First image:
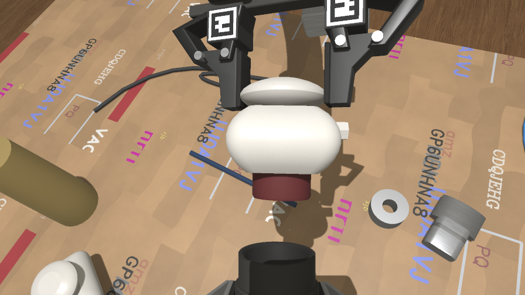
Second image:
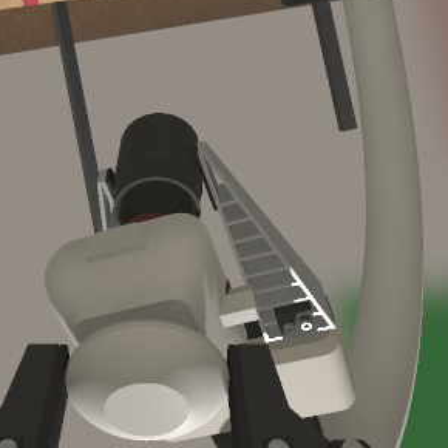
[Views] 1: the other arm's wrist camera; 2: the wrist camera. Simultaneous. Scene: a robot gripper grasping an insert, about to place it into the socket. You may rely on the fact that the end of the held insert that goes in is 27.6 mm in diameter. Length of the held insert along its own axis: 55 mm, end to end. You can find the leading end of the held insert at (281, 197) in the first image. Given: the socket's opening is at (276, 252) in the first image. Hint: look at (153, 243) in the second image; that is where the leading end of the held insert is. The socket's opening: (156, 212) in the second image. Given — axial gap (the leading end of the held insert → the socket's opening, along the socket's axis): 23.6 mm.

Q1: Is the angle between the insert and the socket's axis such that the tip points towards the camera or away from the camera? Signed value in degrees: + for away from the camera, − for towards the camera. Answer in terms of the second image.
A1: 2

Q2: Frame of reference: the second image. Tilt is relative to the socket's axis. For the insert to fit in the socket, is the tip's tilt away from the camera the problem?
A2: Yes

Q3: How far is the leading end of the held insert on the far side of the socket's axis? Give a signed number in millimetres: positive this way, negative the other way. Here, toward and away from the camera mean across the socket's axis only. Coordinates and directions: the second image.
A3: -7.4

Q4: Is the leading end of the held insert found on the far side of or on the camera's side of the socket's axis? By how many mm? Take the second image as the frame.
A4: camera's side, 7.4 mm

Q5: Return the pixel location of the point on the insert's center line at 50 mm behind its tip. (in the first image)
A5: (283, 92)

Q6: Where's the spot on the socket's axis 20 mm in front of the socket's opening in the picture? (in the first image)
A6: (276, 207)

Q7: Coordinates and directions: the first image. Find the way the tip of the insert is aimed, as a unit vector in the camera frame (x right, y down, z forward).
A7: [-0.02, 1.00, -0.04]

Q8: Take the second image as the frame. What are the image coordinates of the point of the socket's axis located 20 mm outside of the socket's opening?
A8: (155, 251)

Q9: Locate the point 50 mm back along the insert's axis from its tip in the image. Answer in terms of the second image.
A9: (147, 389)

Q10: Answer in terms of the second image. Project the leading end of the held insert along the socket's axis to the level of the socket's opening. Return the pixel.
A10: (155, 197)

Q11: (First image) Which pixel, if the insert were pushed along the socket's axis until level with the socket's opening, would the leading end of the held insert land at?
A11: (281, 247)

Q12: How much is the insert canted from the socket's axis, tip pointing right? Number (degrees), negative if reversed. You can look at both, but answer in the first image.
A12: -1

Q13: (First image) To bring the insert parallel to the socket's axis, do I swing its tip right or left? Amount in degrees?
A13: right, 1°

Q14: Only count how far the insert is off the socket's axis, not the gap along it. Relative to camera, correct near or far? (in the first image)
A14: Near
